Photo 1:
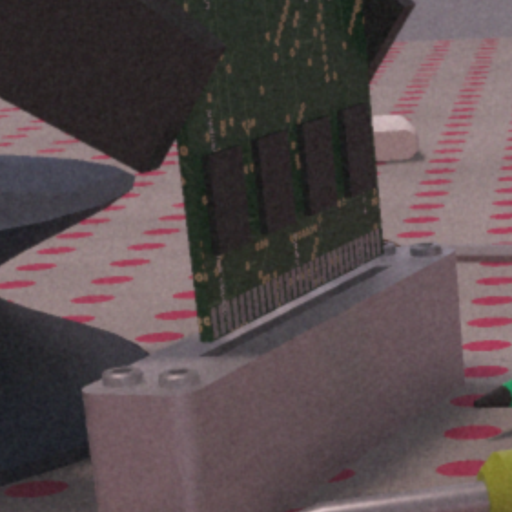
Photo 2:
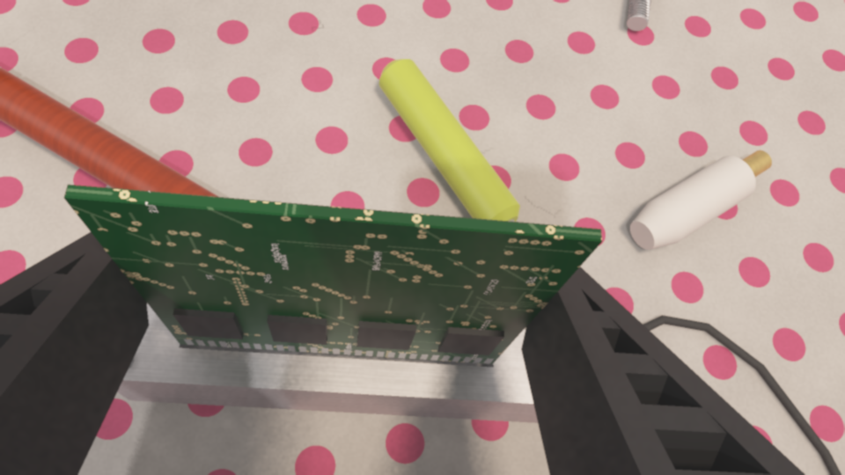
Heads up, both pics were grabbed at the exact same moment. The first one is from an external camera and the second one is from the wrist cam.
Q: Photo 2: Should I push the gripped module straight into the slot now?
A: Yes. It's lined up and straight, so guide it straight in.
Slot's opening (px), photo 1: (303, 307)
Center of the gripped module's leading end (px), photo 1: (300, 295)
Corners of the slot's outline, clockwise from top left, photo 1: (198, 356), (375, 266), (392, 266), (218, 356)
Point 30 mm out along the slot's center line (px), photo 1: (281, 73)
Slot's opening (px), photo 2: (340, 351)
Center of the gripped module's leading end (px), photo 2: (340, 350)
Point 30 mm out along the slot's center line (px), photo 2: (340, 298)
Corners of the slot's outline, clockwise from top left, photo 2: (181, 334), (493, 353), (493, 367), (178, 347)
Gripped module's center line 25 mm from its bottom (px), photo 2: (341, 308)
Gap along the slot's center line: 1.6 mm
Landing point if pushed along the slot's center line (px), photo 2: (340, 352)
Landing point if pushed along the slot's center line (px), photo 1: (301, 307)
